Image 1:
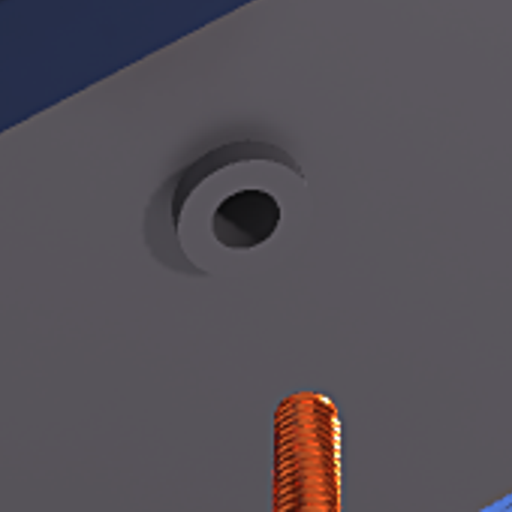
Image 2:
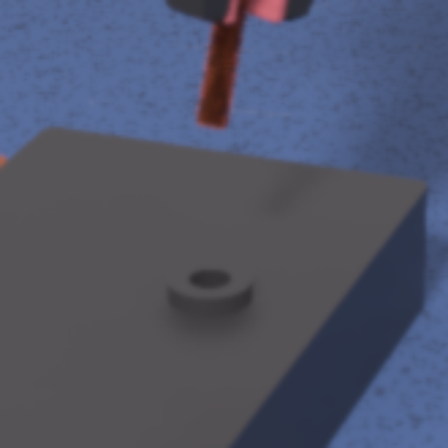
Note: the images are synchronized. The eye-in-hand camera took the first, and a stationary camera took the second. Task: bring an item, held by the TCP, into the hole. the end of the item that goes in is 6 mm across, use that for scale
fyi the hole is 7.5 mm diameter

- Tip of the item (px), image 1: [306, 415]
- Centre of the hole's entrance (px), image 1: [246, 219]
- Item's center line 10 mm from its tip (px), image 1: [306, 503]
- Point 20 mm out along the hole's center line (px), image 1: [292, 347]
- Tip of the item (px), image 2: [211, 124]
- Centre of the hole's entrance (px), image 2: [209, 278]
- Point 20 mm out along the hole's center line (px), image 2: [208, 174]
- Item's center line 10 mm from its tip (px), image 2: [221, 67]
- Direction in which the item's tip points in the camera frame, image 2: [-0.16, 0.96, 0.24]
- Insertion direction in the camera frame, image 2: [0.01, 0.91, 0.42]
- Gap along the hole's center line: 29 mm
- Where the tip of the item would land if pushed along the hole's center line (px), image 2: [214, 277]
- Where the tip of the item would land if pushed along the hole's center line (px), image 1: [237, 220]

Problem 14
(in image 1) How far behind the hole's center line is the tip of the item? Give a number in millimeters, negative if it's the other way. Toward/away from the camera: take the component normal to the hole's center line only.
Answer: 0

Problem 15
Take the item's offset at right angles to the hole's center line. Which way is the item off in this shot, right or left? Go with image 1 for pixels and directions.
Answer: It's off to the left.

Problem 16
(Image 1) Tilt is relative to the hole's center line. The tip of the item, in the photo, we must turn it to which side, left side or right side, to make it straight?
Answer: left

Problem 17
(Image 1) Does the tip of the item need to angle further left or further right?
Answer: Further left
